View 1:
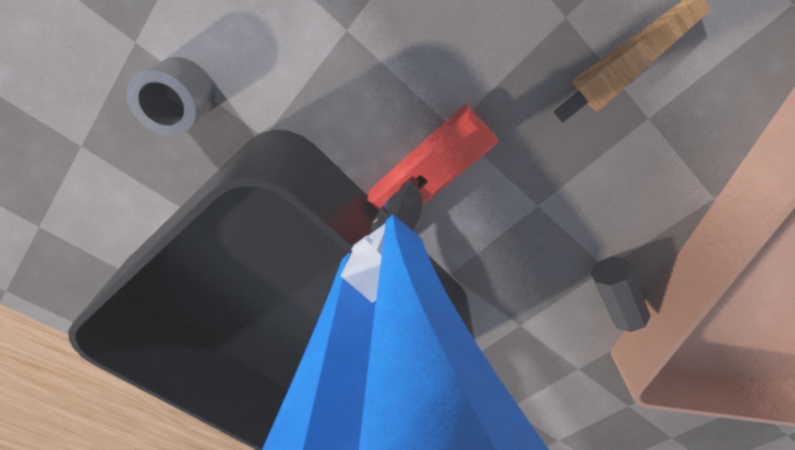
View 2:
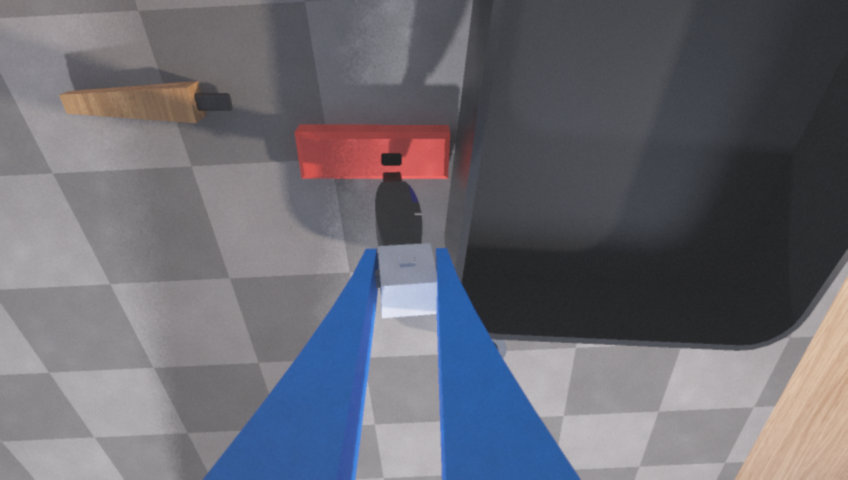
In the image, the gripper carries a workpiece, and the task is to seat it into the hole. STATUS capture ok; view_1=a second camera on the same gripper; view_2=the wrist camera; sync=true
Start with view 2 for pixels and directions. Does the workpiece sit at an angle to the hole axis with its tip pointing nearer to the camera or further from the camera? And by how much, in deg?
8° nearer
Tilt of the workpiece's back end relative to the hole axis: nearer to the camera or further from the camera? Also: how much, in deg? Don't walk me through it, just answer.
8° further
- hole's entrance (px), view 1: (417, 183)
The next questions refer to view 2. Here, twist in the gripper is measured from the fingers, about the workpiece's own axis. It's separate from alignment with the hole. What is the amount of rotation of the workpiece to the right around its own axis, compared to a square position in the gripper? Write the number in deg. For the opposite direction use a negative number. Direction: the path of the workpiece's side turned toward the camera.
3
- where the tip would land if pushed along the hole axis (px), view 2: (392, 170)
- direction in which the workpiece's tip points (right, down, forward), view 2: [-0.13, -0.65, 0.75]
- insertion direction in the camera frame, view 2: [-0.02, -0.53, 0.85]
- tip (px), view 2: (391, 176)
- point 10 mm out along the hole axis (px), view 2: (390, 172)
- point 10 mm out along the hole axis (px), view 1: (418, 198)
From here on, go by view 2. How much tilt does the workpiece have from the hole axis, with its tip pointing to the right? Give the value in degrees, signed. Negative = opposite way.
-8
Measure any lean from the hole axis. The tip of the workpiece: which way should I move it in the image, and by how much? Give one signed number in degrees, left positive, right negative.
-8°
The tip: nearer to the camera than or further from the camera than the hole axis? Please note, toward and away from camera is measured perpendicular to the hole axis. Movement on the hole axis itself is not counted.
further
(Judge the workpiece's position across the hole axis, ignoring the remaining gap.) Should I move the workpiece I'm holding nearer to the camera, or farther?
I should move it nearer.
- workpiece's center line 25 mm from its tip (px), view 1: (395, 220)
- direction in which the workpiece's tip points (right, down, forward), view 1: [0.20, -0.52, 0.83]
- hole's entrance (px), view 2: (391, 159)
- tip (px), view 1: (410, 183)
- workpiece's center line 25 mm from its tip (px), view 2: (398, 226)
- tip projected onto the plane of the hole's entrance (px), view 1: (410, 177)
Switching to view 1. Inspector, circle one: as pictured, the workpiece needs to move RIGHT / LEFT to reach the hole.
Right
